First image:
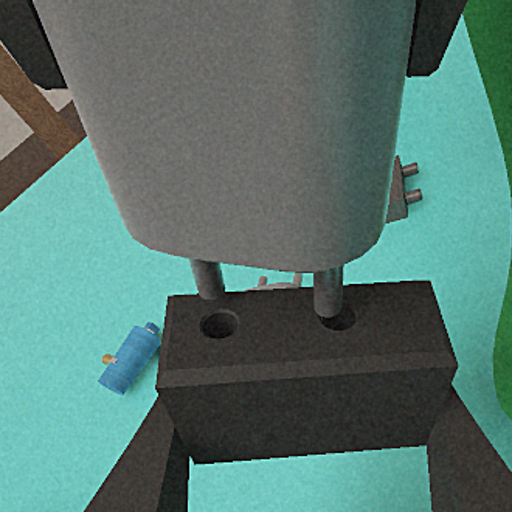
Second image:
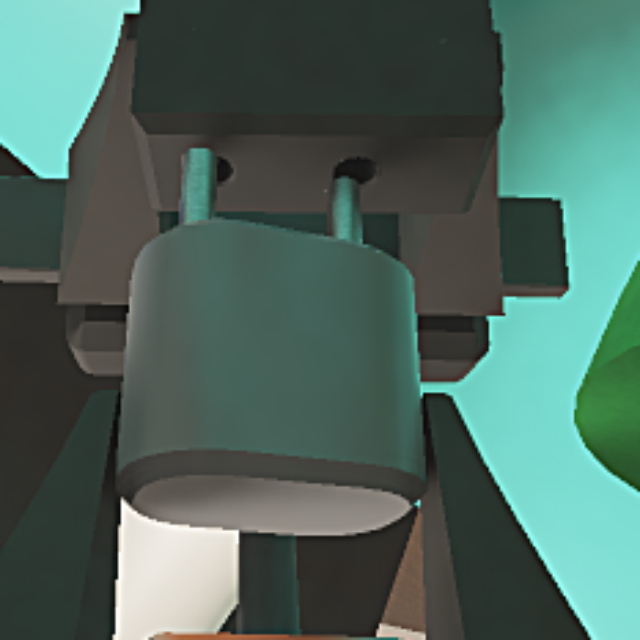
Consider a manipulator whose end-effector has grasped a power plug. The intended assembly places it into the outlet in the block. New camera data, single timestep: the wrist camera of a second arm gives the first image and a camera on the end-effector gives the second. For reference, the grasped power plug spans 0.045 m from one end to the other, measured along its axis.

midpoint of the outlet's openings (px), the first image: [279, 319]
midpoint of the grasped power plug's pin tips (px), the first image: [269, 300]
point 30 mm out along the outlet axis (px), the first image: [260, 128]
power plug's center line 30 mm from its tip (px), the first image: [244, 99]
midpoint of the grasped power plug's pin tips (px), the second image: [273, 171]
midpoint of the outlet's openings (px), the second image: [284, 172]
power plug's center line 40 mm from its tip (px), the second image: [271, 467]
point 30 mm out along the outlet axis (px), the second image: [283, 379]
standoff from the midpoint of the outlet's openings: 1.8 mm
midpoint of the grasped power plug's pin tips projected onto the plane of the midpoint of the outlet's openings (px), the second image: [273, 159]
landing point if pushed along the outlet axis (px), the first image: [270, 308]
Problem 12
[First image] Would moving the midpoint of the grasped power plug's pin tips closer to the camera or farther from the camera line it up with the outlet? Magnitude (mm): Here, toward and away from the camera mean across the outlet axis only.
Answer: closer, 2.6 mm
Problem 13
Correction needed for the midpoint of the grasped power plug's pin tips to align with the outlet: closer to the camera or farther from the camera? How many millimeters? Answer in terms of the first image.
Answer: closer, 2.6 mm
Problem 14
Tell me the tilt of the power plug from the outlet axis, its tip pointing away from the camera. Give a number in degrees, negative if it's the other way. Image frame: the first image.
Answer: 0.0
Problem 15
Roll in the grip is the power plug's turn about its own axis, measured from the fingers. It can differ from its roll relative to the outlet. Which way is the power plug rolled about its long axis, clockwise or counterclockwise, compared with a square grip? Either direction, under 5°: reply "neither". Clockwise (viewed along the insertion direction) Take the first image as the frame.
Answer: clockwise
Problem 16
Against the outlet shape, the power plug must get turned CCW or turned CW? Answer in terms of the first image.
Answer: CCW
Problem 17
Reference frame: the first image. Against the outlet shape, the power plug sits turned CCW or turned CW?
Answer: CW
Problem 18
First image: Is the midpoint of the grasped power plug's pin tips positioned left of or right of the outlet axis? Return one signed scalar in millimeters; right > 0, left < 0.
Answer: -1.3
